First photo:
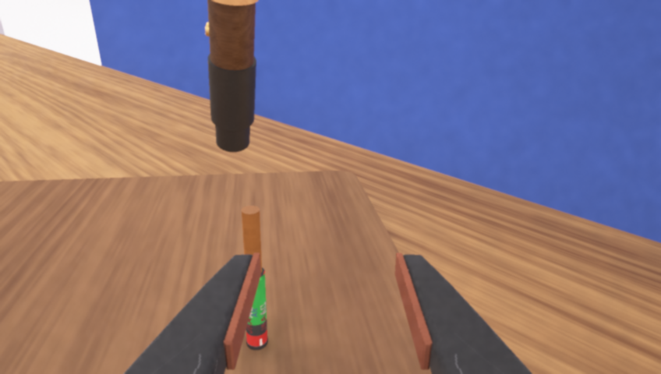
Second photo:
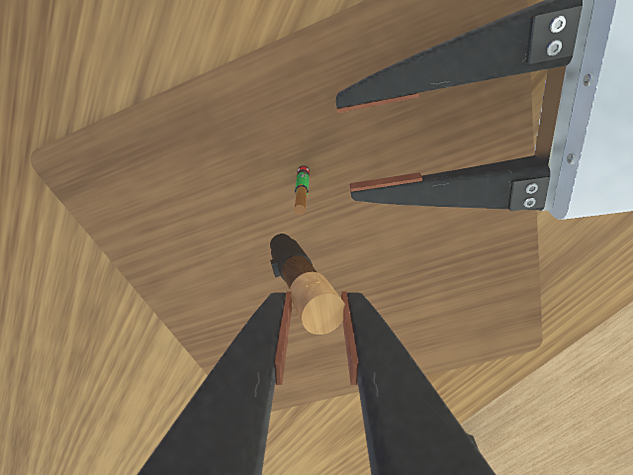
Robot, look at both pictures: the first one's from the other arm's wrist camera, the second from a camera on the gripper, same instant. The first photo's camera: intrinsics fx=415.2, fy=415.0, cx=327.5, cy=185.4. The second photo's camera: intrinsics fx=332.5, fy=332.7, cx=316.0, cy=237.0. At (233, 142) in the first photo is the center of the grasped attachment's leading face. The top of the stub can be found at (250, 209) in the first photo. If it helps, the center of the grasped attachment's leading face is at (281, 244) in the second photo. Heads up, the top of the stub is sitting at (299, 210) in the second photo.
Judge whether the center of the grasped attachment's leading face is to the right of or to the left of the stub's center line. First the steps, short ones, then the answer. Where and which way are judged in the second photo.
Leading end at (281, 244), stub at (299, 210)
Gap along the axis ≈ 22.1 mm
Pushed straight on, it lands at (284, 224)
Its miss has a component of 13.3 px to the left
Scale that way ≈ 1.72 px/mm
Offset = 13.3 / 1.72 = 7.7 mm
=> Left
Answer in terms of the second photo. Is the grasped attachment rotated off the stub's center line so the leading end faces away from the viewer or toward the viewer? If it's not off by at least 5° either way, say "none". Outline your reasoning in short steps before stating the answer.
Leading end at (281, 244)
50 mm back along its center line: (307, 286)
If it were straight, that would be at (270, 309)
The difference has a component of 21.8 px toward the viewer
At about 1.91 px/mm, that's 21.8 / 1.91 = 11.4 mm
Its rear end leans asin(11.4 / 50) = 13° that way, so its leading end points away from the viewer
=> Away
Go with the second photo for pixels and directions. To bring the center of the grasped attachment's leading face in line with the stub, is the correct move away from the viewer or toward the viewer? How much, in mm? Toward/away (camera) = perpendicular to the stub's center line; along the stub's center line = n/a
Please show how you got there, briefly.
The second photo: leading end at (281, 244), stub at (299, 210)
The first photo: leading end at (233, 142), stub at (250, 209)
Let g be the gap along the axis, d the offset away from the second photo's camera, and s the offset to the right in the second photo
s ≈ -7.8 mm
In the second photo it looks 19.0 mm out along the axis: 0.44 g + 0.9 d + 0.04 s = 19.0
In the first photo it looks 25.3 mm out along the axis: 0.88 g + 0.25 d - 0.4 s = 25.3
Solving: g = 22.2 mm, d = 10.6 mm
=> Toward, 10.6 mm
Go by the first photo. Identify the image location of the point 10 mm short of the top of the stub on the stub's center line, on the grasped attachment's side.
(249, 185)
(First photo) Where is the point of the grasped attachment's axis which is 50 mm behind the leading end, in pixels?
(231, 5)
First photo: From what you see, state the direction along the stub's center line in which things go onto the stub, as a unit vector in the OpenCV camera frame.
[-0.03, 0.91, 0.42]
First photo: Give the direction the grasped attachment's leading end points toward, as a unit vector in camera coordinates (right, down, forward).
[-0.15, 0.70, 0.69]
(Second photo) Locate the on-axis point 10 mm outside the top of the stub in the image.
(299, 218)
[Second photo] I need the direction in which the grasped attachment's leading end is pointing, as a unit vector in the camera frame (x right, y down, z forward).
[-0.30, -0.32, 0.90]
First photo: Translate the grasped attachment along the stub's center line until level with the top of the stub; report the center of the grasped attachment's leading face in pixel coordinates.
(236, 195)
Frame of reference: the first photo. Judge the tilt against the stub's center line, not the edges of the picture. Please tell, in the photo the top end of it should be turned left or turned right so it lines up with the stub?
left
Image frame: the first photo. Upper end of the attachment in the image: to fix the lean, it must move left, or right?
left
